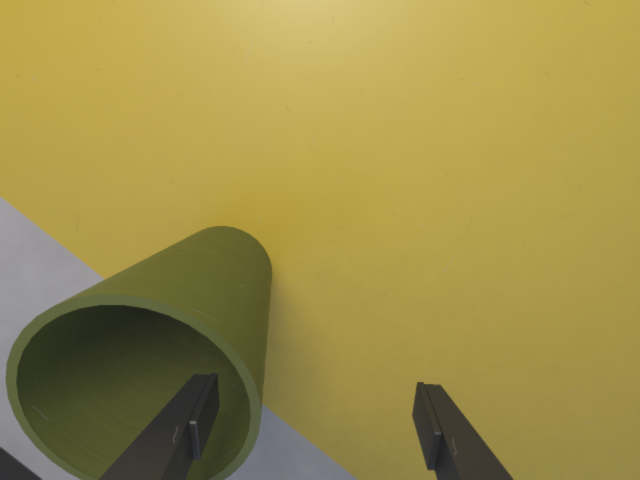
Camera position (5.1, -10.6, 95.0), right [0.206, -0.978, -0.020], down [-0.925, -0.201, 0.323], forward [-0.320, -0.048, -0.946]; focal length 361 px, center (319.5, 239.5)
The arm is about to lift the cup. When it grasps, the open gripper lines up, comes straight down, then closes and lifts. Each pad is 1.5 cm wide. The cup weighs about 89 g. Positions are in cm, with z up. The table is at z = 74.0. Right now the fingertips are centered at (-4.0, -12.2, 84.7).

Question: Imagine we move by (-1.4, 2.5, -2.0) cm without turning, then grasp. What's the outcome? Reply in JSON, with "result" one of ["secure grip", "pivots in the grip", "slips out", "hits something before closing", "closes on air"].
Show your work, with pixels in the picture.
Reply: Open fingertips: (170, 370) and (336, 378)
Their height above the table: 8.7 cm
Way in: clear.
The fingers overlap it by 2.7 cm from their tips.
Width at the pads: 0.7 cm
Once gripped, the pads press on it about 5° from head-on.
Weight: about 89 g
Center of mass: (195, 315), 3.9 cm horizontally from the middle of where it's gripped
The pads can hold that.
Answer: {"result": "secure grip"}

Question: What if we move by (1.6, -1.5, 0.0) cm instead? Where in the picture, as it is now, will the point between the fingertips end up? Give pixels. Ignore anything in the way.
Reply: (370, 364)

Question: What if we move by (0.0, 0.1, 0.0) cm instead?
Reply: (312, 393)

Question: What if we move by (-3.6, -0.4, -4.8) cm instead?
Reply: (313, 381)
